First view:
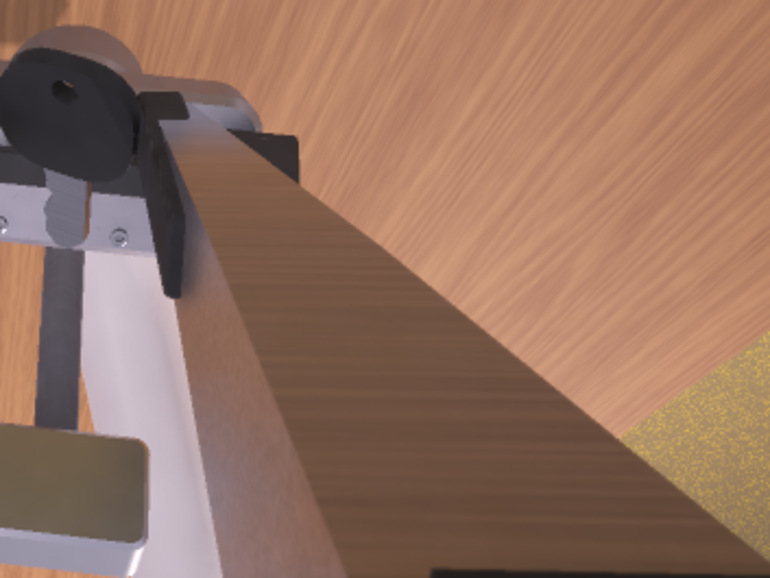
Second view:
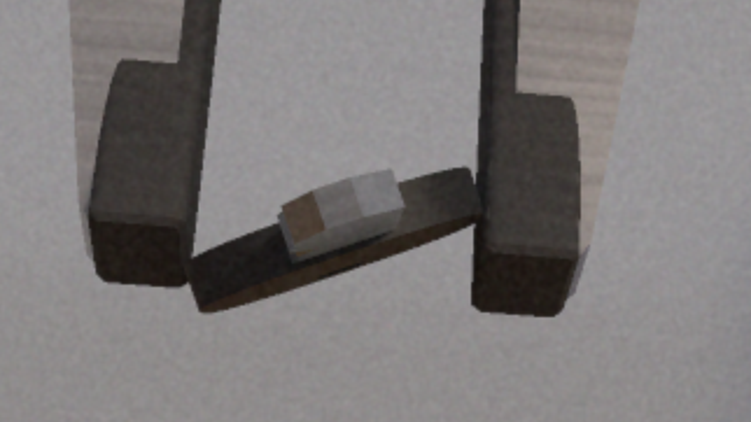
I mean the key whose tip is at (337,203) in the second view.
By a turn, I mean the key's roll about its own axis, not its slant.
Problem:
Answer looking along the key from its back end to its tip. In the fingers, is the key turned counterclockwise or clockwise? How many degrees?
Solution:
Clockwise, 23.3°
